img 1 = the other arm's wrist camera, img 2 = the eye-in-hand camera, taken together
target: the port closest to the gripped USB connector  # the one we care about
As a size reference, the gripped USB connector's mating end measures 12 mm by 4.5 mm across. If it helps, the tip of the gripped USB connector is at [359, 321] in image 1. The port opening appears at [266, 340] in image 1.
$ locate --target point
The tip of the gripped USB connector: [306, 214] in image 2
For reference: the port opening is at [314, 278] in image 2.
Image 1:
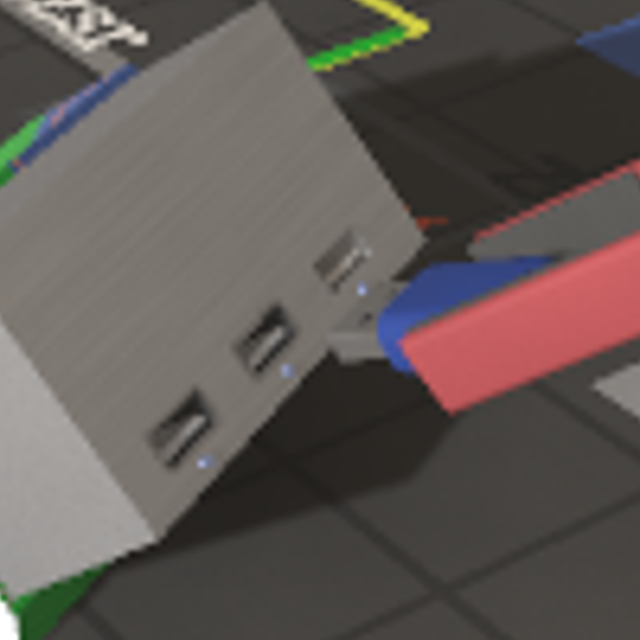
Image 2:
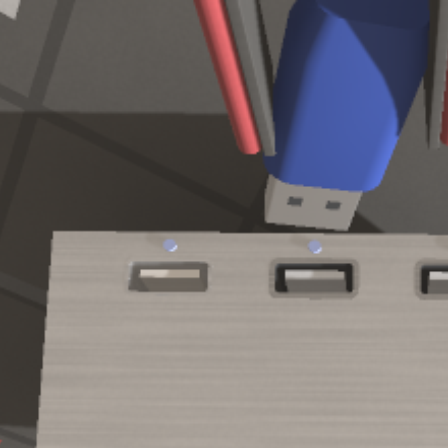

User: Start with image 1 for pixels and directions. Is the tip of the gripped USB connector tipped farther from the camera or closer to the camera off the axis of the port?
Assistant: farther
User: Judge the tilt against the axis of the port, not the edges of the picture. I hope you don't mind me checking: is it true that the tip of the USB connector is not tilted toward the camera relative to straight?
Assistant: Yes
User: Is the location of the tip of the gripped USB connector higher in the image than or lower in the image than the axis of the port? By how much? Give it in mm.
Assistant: lower, 3 mm
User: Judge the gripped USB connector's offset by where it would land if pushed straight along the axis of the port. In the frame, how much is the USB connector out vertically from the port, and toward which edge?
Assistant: 3 mm, toward the bottom edge
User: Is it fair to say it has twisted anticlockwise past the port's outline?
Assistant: Yes
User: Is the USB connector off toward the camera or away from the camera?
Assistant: away from the camera
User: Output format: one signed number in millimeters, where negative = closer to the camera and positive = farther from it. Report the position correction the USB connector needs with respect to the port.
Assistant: -1
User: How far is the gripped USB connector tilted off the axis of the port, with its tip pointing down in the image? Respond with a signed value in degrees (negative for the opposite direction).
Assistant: -13
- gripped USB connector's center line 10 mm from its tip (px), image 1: [408, 318]
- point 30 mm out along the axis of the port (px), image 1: [422, 268]
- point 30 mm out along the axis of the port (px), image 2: [294, 185]
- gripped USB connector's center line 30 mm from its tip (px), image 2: [353, 58]
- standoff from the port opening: 16 mm
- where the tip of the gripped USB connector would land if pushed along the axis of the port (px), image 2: [315, 260]
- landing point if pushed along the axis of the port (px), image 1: [278, 358]
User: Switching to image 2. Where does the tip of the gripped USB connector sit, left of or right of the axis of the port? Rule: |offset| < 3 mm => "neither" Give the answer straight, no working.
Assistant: neither
